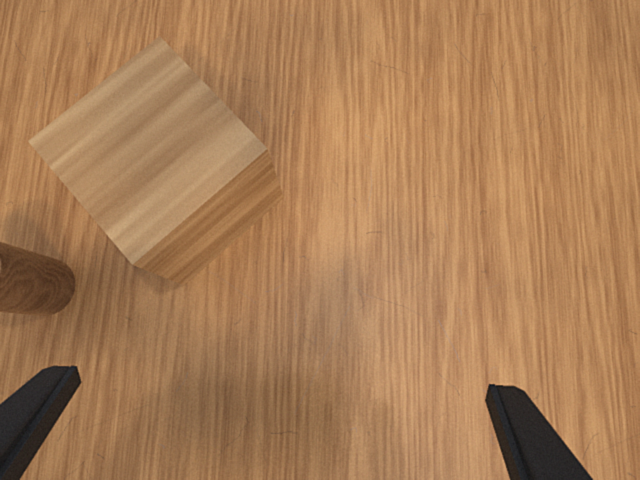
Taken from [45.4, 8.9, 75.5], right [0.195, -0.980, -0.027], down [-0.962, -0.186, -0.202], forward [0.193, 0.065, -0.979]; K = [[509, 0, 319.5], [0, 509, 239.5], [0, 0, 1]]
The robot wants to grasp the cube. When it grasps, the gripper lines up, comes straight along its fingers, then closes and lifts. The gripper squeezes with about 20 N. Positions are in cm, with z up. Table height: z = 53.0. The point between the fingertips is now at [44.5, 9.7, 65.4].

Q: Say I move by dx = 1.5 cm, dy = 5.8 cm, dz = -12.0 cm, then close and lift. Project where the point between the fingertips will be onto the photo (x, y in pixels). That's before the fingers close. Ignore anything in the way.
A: [186, 299]

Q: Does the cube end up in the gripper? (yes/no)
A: no
